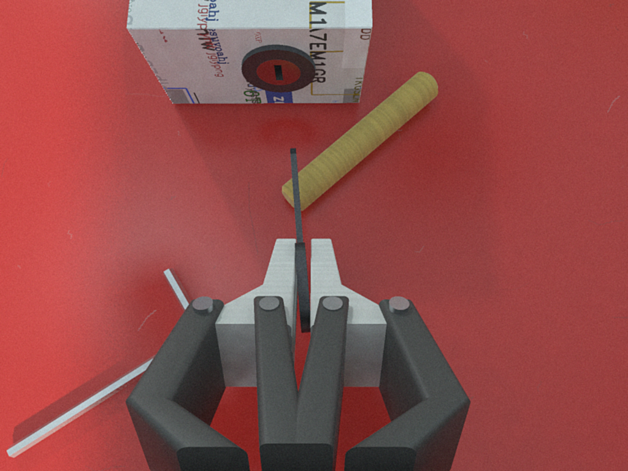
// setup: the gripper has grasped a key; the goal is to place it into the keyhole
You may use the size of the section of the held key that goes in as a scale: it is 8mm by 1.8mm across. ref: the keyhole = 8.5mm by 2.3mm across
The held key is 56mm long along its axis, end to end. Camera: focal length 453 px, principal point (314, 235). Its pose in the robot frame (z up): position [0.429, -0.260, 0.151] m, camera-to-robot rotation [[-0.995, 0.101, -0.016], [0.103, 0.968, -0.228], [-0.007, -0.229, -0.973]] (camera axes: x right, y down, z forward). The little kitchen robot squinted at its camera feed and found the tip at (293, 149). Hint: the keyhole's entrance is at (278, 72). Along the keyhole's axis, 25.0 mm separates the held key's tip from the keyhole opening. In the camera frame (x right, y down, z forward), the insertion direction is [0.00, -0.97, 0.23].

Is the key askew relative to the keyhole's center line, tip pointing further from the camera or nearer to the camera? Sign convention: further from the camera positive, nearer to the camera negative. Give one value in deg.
-1
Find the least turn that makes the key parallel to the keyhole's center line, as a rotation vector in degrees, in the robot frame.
[1, 0, -5]
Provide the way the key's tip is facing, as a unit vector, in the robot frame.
[-0.02, -1.00, 0.02]
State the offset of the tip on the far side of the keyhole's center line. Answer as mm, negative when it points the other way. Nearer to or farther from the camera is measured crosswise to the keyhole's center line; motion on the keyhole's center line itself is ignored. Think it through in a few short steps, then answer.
Tip at (293, 149), keyhole at (278, 72)
Gap along the axis ≈ 25.0 mm
Pushed straight in, it lands at (293, 77)
Its miss has a component of 4.5 px further from the camera
Scale that way ≈ 1.78 px/mm
Offset = 4.5 / 1.78 = 2.5 mm
Final answer: 2.5
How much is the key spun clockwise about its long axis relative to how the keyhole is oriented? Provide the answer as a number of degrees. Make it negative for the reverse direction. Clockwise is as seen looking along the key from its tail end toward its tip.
0
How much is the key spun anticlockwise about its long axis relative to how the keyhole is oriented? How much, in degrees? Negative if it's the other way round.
0
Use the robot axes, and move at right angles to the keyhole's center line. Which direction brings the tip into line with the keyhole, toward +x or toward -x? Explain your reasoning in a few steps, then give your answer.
Move to the right ≈ -4.9 mm, along [-0.99, 0.10, -0.08]
Move further from the camera ≈ -2.5 mm, along [0.07, -0.01, -1.00]
x: -4.9 × -0.99 + -2.5 × 0.07 = 4.7 mm
Final answer: +x
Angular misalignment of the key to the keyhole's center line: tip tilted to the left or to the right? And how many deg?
5 deg left
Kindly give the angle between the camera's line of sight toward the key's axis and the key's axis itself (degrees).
67
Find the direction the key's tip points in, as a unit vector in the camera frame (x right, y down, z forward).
[-0.08, -0.97, 0.21]
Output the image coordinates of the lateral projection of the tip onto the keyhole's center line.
(277, 145)
